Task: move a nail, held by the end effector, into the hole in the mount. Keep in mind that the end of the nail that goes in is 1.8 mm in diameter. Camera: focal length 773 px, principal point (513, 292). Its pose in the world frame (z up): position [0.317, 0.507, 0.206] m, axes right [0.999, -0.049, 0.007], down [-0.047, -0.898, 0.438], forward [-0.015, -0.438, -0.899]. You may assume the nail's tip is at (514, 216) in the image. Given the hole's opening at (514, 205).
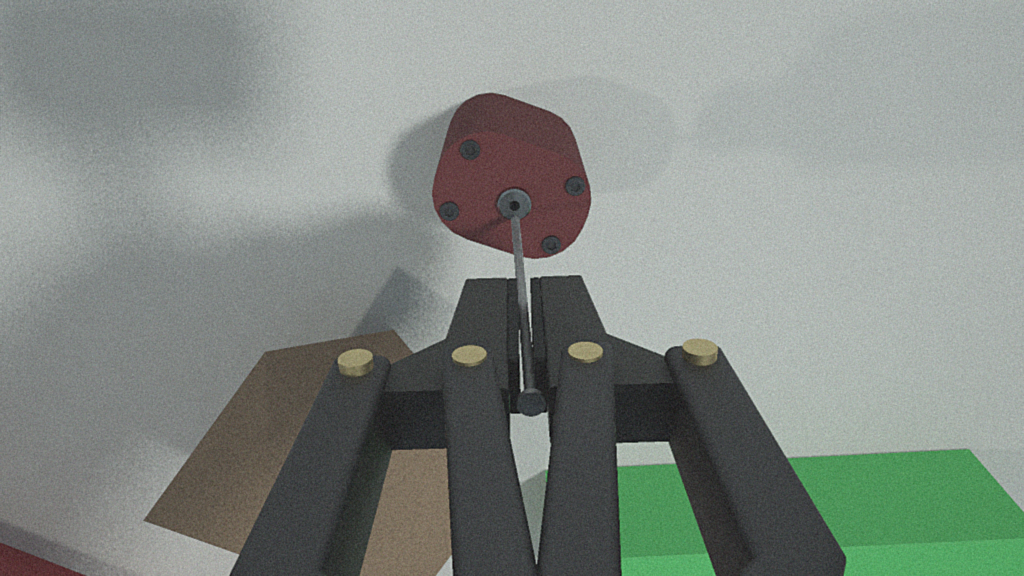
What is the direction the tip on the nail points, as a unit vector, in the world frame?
[-0.02, 0.00, -1.00]
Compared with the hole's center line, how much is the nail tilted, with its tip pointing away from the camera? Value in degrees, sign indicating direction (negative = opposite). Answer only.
0
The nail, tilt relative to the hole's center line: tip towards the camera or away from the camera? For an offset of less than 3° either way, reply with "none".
none
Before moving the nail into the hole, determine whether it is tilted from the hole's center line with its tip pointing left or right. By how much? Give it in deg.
left, 1°
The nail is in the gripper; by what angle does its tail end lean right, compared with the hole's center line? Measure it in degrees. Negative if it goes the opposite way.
+1
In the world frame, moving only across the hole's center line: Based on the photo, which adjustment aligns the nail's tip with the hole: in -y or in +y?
+y
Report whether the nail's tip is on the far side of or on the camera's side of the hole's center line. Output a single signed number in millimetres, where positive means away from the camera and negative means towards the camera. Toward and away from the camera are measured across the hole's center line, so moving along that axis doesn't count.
+2.3
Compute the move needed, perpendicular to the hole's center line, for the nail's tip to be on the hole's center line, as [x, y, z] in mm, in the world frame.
[0.0, 2.3, 0.0]
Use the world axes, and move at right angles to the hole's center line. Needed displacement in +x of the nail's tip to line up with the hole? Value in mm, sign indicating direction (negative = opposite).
0.0
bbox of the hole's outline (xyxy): [508, 200, 519, 211]
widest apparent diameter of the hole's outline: 11 px
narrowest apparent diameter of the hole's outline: 10 px
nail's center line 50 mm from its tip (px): (524, 320)
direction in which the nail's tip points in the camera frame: [-0.03, -0.44, 0.90]
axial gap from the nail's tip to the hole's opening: 0.2 mm
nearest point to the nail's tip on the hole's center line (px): (514, 206)
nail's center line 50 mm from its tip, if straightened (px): (517, 321)
